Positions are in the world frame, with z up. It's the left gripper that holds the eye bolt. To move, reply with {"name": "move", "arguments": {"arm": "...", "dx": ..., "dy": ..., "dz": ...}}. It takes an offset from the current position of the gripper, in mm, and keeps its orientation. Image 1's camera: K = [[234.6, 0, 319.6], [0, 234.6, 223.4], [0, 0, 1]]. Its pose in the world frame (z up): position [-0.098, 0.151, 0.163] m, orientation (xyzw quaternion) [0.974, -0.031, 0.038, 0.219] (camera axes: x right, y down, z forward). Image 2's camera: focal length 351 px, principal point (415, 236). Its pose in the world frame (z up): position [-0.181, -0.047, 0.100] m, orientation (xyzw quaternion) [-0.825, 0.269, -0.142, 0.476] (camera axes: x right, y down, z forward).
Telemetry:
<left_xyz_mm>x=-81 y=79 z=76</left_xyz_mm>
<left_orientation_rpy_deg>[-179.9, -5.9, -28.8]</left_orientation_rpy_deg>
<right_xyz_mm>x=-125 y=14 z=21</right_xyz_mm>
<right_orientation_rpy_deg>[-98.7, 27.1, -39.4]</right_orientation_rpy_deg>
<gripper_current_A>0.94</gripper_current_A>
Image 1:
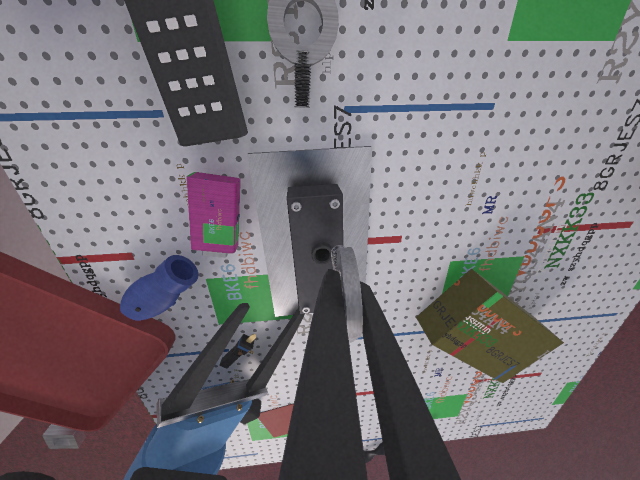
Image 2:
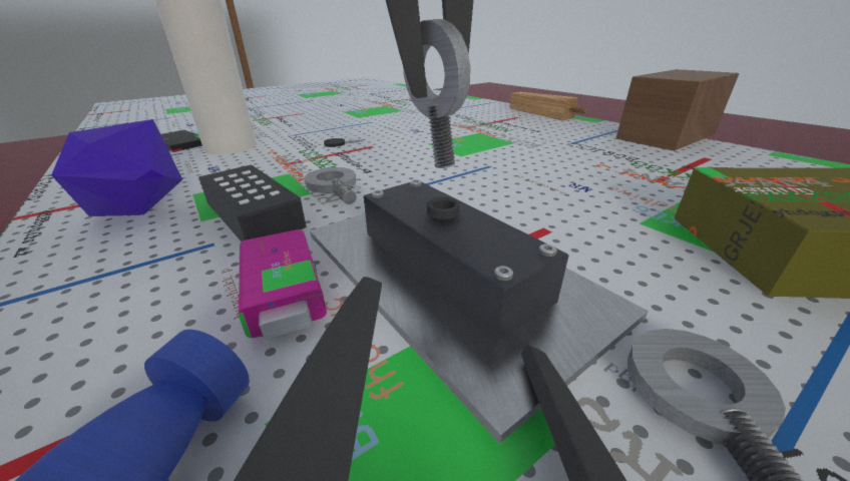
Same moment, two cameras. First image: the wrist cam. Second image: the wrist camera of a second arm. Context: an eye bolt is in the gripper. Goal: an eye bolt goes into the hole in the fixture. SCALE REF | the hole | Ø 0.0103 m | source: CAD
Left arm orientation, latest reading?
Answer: [-179.9, -5.9, -28.8]
